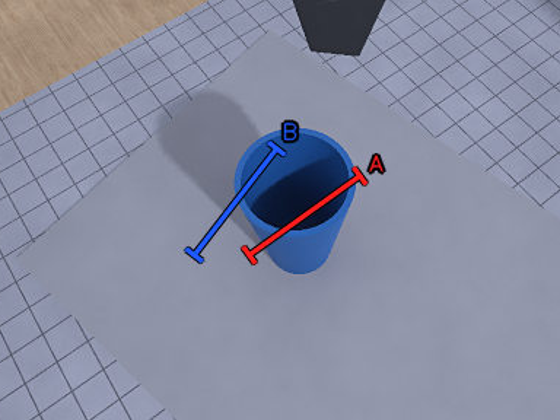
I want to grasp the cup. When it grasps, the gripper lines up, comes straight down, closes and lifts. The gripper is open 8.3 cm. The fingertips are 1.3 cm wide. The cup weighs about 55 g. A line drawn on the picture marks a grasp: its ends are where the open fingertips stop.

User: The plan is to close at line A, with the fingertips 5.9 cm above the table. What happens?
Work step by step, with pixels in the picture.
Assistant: Open fingertips: [249, 255] and [359, 176]
Way in: clear.
The fingers overlap it by 4.1 cm from their tips.
Width at the pads: 6.1 cm
Once gripped, the pads press on it head-on.
Weight: about 55 g
Center of mass: [297, 216], 0.5 cm horizontally from the middle of where it's gripped
The pads can hold that.
Answer: It's held firmly, and lifts cleanly.
